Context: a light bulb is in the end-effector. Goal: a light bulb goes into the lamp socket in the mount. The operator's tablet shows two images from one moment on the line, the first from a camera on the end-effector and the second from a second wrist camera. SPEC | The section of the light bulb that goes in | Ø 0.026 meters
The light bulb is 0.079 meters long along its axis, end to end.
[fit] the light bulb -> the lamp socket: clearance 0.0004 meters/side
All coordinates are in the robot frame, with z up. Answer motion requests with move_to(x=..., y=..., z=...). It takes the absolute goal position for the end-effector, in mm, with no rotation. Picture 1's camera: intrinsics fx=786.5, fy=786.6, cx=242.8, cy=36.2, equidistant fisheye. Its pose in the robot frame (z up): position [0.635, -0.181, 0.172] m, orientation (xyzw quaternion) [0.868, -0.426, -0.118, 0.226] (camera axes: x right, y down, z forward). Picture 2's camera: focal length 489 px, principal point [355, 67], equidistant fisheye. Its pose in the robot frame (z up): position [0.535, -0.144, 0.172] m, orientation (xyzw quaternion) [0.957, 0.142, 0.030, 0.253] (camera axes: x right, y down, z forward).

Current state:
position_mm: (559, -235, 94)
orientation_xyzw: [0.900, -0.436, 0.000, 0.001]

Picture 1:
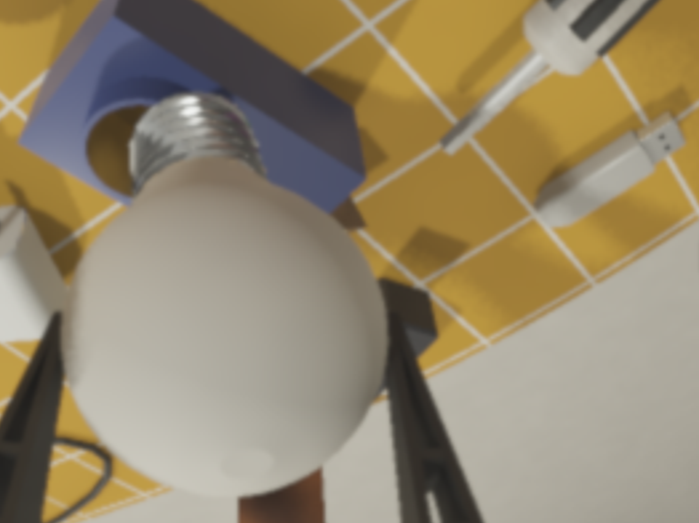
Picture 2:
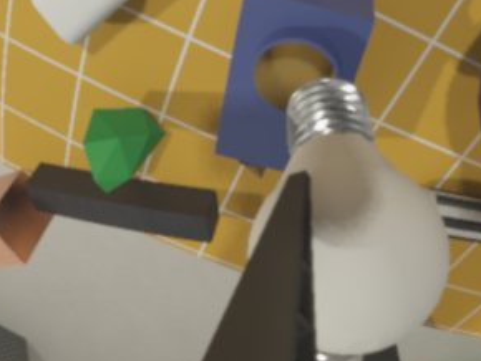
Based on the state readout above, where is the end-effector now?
(559, -235, 94)
